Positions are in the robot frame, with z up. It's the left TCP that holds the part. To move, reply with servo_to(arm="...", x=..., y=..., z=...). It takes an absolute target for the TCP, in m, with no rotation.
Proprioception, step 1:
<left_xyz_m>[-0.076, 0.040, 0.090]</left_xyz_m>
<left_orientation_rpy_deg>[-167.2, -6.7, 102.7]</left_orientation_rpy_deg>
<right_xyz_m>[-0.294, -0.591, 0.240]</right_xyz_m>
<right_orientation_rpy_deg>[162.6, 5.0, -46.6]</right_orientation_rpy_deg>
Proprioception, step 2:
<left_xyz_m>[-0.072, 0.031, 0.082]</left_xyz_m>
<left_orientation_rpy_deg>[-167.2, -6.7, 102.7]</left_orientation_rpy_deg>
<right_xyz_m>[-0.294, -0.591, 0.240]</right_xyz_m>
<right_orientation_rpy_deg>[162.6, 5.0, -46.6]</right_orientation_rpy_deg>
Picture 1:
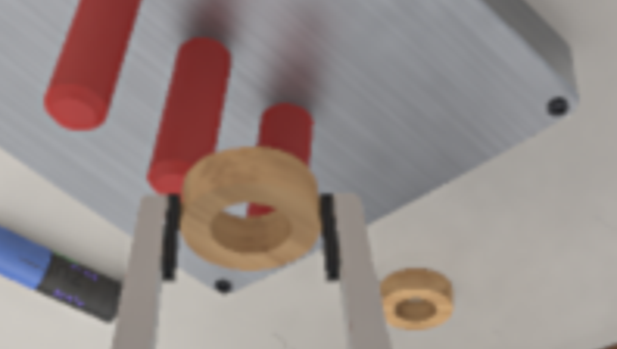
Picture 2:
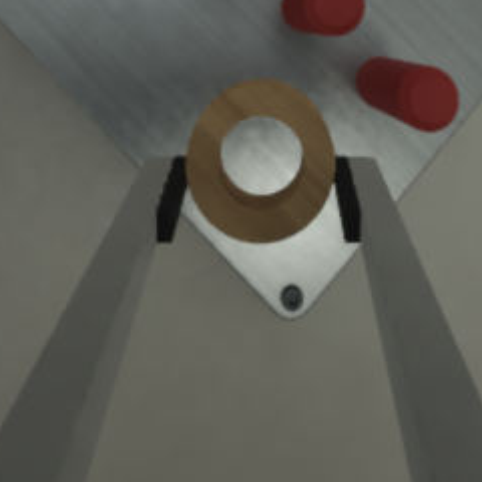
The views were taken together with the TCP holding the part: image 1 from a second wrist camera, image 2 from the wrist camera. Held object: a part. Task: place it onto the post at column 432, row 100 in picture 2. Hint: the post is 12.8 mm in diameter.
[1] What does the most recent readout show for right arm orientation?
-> [162.6, 5.0, -46.6]
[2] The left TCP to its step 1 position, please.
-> servo_to(arm="left", x=-0.076, y=0.040, z=0.090)
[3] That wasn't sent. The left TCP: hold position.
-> servo_to(arm="left", x=-0.072, y=0.031, z=0.082)
